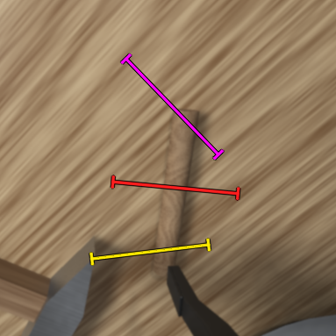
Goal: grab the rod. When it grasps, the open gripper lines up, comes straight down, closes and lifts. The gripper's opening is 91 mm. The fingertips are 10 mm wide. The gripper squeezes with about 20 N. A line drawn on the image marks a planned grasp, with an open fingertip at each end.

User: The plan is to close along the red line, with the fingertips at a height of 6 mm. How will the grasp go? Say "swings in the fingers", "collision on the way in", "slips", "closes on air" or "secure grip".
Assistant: secure grip
